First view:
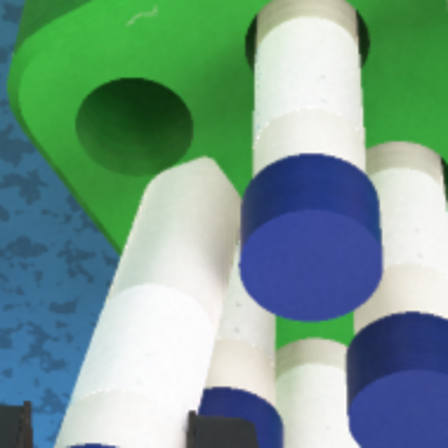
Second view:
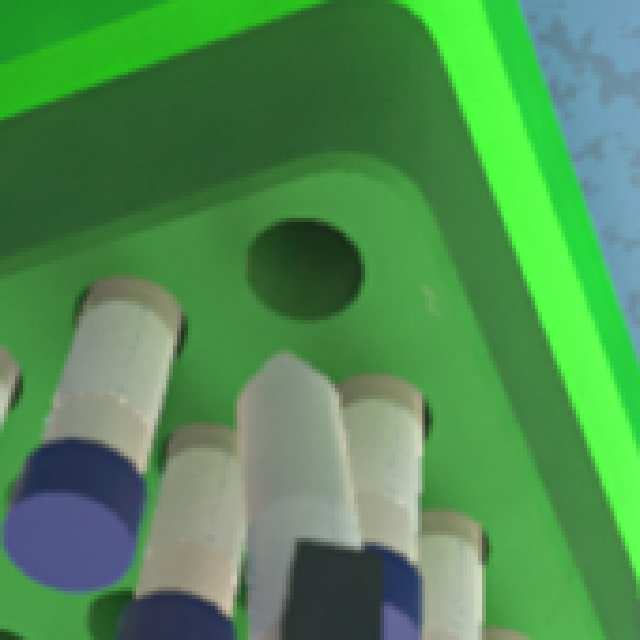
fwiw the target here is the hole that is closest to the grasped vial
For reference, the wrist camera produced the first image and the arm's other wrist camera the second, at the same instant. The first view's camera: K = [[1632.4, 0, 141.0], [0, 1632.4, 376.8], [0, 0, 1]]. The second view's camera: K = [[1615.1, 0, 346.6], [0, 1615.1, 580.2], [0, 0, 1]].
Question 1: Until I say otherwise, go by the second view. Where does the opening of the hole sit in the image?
(304,270)
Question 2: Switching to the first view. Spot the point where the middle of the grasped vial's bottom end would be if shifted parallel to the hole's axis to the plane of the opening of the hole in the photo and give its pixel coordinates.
(207,135)
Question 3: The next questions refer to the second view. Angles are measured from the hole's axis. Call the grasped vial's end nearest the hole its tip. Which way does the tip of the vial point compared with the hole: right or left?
Left
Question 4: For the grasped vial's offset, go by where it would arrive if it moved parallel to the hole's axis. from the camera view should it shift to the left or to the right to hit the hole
to the right
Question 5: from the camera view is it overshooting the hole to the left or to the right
to the left
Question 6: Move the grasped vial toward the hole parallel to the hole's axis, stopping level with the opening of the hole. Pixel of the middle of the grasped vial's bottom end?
(288,330)
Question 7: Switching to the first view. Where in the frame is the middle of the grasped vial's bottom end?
(205,168)
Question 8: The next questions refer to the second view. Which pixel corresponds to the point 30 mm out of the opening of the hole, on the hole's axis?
(282,419)
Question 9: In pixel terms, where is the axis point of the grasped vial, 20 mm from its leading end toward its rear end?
(293,451)
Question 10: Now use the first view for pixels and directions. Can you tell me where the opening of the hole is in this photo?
(134,128)
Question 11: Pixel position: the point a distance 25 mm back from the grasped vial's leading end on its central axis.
(173,273)
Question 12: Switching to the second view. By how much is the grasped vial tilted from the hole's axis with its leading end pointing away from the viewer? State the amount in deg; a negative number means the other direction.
6
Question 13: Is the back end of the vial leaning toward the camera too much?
Yes
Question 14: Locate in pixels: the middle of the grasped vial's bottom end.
(283,362)
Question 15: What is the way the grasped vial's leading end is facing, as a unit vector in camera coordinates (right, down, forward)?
[-0.09, -0.62, 0.78]
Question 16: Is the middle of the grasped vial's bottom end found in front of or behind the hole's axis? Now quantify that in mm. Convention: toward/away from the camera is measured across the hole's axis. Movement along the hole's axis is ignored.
9.2 mm behind
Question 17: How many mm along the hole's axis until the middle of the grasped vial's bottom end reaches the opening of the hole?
6.9 mm
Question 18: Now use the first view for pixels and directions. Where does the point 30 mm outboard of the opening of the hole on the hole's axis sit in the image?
(116,280)
